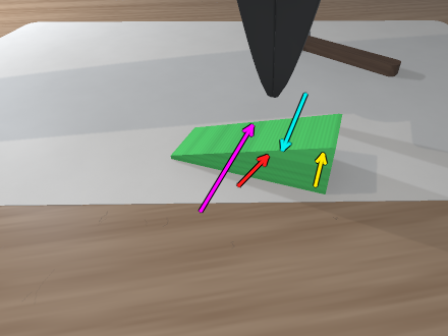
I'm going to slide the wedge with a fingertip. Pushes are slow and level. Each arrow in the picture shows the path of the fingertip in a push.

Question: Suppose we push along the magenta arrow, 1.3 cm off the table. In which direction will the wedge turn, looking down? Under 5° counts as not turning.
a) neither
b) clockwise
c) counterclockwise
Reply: b
